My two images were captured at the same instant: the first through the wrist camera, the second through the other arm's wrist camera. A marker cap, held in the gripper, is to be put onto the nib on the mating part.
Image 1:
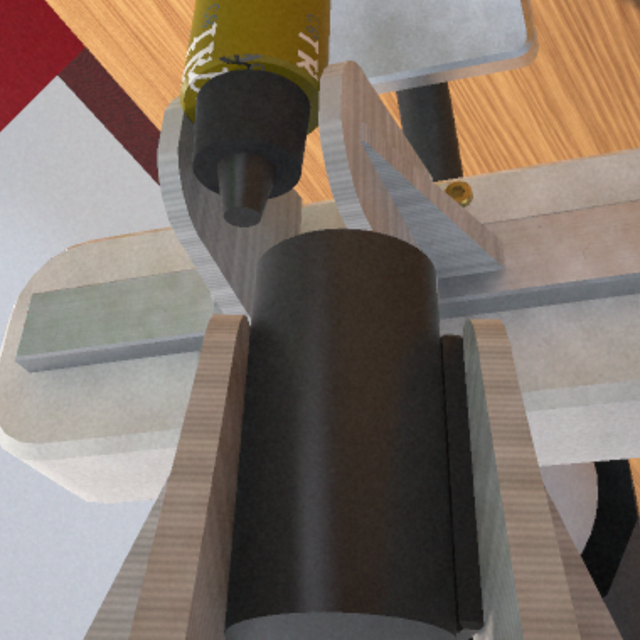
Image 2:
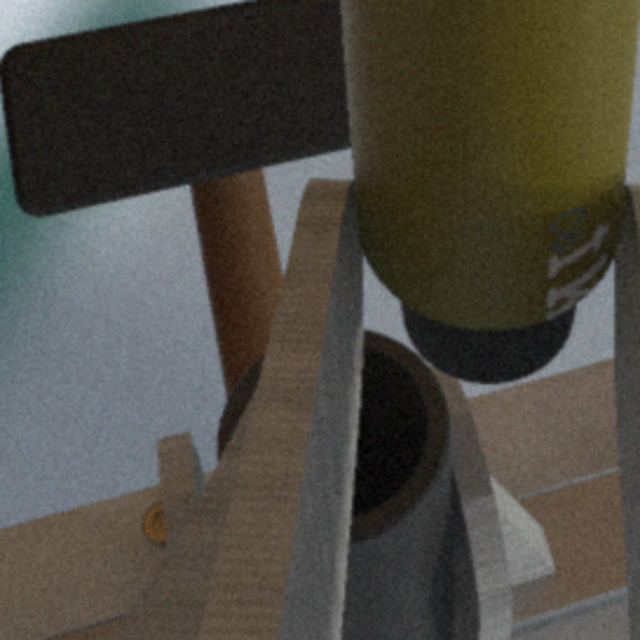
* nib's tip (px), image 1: [242, 217]
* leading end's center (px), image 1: [345, 275]
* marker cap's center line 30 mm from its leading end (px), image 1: [341, 580]
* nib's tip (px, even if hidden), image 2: [487, 357]
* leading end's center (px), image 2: [334, 427]
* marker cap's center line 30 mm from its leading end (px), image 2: [351, 605]
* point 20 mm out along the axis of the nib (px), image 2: [486, 493]
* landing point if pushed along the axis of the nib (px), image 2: [327, 359]
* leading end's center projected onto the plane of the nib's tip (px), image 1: [346, 201]

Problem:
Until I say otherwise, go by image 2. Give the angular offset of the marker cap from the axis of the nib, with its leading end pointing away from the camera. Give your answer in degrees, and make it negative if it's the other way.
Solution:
0

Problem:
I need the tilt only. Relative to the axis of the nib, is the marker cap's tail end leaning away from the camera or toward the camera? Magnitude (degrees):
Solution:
0°

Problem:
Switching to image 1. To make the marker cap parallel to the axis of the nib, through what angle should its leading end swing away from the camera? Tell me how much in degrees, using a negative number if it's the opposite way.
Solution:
0
